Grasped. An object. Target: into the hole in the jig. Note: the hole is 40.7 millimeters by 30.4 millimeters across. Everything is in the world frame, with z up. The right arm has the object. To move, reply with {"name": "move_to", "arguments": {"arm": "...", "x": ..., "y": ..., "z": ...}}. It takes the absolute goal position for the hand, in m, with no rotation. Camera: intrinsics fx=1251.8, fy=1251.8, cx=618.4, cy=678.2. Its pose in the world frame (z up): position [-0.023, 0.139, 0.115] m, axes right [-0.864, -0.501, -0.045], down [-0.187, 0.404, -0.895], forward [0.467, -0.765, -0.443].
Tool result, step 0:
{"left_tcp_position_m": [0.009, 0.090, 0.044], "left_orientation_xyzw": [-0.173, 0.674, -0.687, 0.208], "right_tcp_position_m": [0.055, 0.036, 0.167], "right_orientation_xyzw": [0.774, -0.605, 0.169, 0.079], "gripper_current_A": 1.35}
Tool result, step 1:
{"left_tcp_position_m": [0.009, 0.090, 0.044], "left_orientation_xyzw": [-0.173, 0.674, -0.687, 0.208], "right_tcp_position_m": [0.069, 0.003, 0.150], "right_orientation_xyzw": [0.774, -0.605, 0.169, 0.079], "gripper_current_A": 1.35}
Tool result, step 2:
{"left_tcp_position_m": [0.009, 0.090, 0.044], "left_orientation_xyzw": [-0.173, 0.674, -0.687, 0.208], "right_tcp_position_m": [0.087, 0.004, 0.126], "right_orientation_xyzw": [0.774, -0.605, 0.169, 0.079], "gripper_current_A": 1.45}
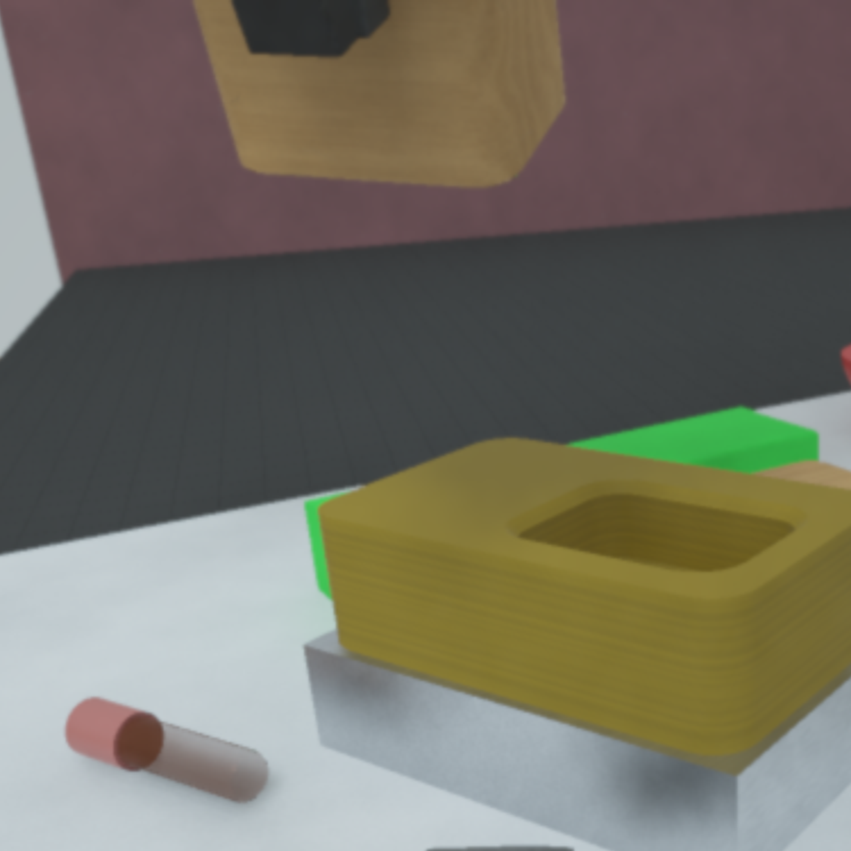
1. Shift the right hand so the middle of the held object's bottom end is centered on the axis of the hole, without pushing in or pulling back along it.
{"name": "move_to", "arguments": {"arm": "right", "x": 0.068, "y": -0.026, "z": 0.126}}
